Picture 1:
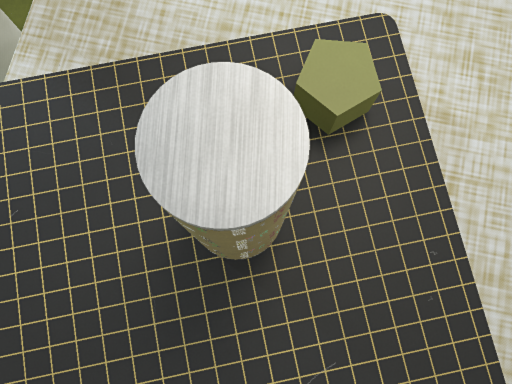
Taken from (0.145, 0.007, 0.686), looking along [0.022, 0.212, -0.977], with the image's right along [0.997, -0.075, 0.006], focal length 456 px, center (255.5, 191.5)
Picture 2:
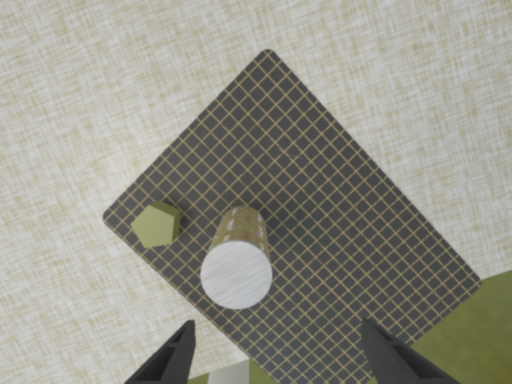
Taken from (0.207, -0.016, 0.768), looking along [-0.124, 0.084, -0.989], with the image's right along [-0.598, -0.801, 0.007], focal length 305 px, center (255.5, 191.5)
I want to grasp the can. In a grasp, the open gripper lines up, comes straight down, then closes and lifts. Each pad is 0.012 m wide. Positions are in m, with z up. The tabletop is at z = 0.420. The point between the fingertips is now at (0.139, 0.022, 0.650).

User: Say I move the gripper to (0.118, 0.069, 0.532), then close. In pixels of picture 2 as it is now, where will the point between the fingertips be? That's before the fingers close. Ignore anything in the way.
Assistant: (235, 295)

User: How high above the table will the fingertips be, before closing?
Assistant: 0.112 m

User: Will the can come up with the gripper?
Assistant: No.

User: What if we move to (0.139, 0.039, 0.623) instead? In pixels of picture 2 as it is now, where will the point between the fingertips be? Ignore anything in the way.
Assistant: (247, 319)

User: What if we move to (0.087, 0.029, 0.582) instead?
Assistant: (308, 333)
